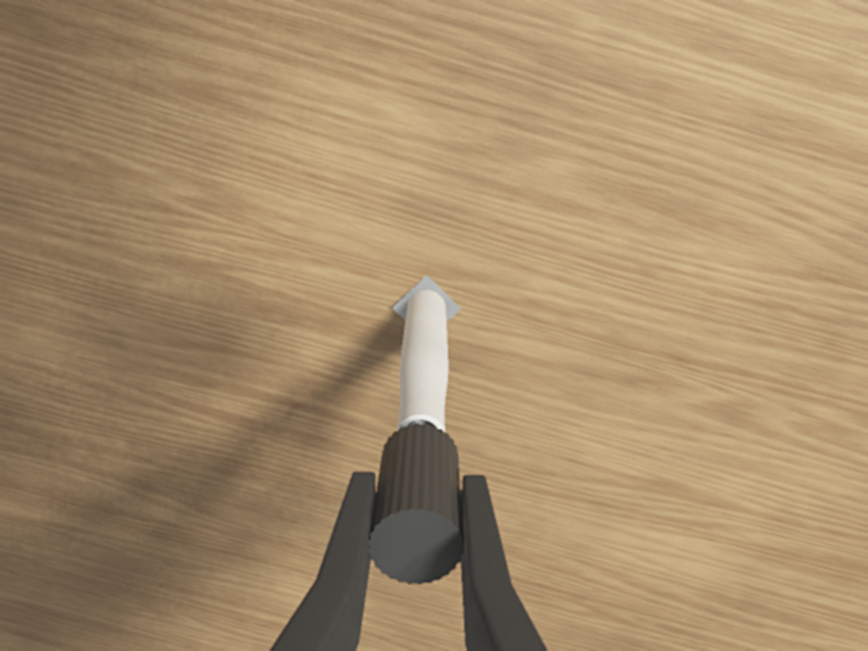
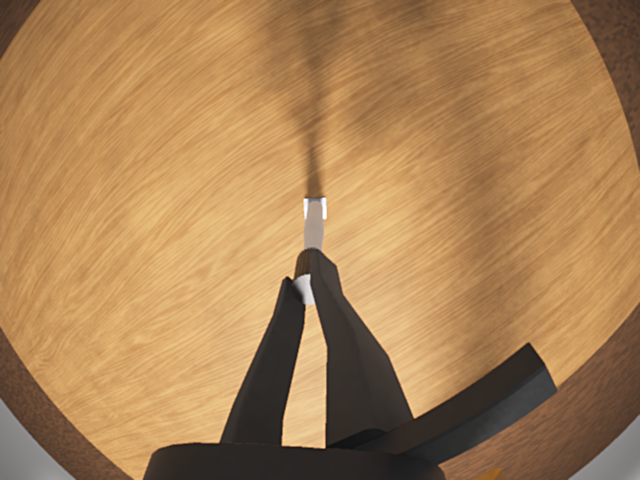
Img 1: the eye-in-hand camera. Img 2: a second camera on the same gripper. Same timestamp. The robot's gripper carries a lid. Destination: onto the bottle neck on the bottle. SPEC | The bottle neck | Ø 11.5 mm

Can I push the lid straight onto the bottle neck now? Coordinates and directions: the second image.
Yes. It's lined up and straight, so slide it straight on.
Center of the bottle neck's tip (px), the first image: (420, 436)
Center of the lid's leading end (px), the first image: (420, 456)
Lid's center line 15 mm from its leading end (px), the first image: (418, 498)
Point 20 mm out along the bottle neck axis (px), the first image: (418, 487)
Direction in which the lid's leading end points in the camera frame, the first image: [-0.01, -0.38, 0.93]
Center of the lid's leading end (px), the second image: (311, 261)
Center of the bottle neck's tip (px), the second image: (312, 255)
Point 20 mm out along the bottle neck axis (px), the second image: (311, 272)
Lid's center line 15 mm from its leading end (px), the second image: (310, 275)
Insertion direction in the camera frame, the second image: [0.00, -0.40, 0.92]
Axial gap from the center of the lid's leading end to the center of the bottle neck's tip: 8 mm
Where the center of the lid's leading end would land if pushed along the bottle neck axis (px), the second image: (312, 255)
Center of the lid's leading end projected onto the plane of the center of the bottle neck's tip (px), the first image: (421, 436)
